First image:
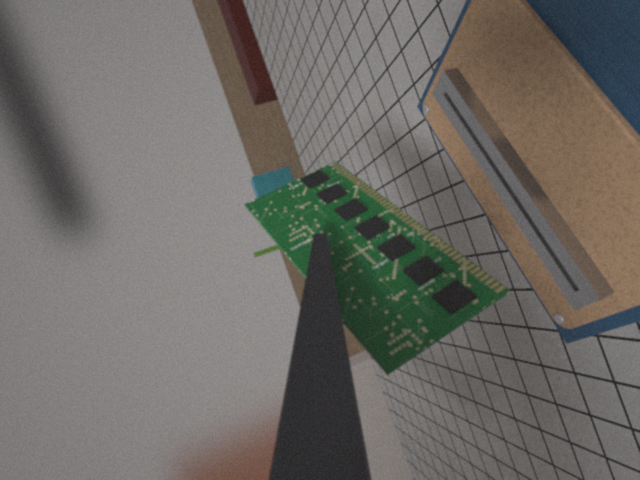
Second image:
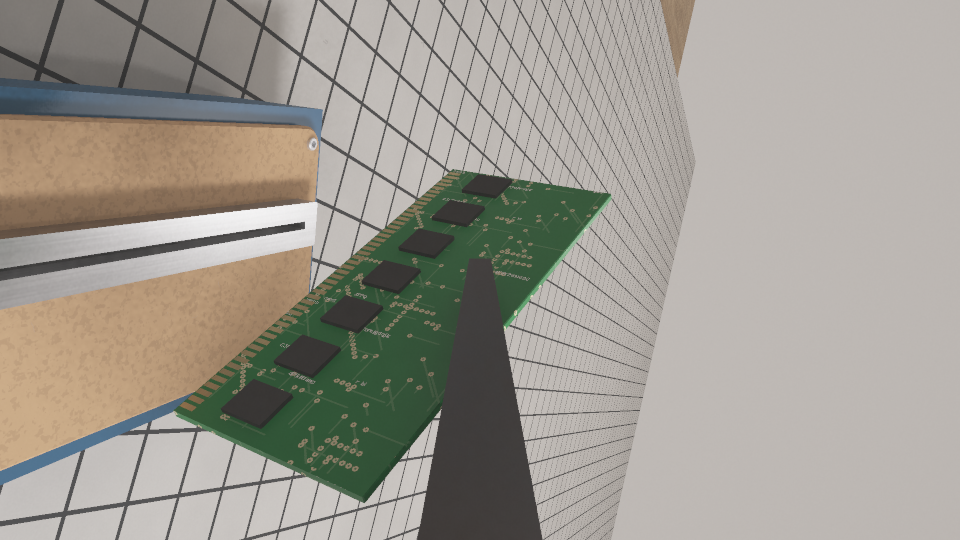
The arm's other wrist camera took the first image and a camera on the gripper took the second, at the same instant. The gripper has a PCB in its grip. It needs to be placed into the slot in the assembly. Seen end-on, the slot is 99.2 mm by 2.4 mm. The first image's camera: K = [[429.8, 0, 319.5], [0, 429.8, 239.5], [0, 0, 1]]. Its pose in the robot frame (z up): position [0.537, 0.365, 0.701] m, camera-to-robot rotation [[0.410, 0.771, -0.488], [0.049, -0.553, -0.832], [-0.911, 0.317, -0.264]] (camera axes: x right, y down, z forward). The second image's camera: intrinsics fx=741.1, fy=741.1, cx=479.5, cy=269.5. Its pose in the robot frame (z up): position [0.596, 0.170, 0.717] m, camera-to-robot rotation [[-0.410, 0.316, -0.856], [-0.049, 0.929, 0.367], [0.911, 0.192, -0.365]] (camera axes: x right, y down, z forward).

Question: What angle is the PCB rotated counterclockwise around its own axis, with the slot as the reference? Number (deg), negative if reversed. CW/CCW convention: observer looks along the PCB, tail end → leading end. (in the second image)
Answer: 27

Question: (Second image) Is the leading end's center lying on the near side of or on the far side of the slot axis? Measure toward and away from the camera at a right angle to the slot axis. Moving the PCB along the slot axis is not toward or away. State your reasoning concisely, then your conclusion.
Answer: The second image: leading end at (339, 269), slot at (186, 244)
The first image: leading end at (405, 213), slot at (504, 181)
Let g be the gap along the axis, d the offset away from the second image's camera, and s the offset downward in the second image
s ≈ -2.4 mm
In the second image it looks 33.6 mm out along the axis: 0.73 g + 0.68 d + 0.01 s = 33.6
In the first image it looks -1.0 mm across the axis (down is positive): -1.0 d - 0.06 s = -1.0
Solving: g = 45.0 mm, d = 1.1 mm
Answer: far side

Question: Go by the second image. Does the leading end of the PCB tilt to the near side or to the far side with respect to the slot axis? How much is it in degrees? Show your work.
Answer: If it were straight, the PCB would be seen about 58° from end-on
It's seen about 50° from end-on
Its tail end leans 58 - 50 = 8° to the near side, so its leading end points to the far side
Answer: 8° to the far side

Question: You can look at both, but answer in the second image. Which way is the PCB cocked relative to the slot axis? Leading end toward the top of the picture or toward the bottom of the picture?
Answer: up
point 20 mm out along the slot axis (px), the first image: (463, 196)
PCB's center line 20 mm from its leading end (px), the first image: (363, 236)
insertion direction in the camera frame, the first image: [0.91, -0.32, 0.26]
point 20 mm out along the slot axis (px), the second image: (248, 259)
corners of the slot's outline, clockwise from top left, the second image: (1, 268), (301, 222), (301, 229), (1, 280)
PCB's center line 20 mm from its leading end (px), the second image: (407, 287)
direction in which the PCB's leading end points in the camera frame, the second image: [-0.84, -0.20, 0.50]
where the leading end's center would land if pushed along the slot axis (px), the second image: (191, 236)
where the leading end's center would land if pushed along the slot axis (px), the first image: (499, 181)
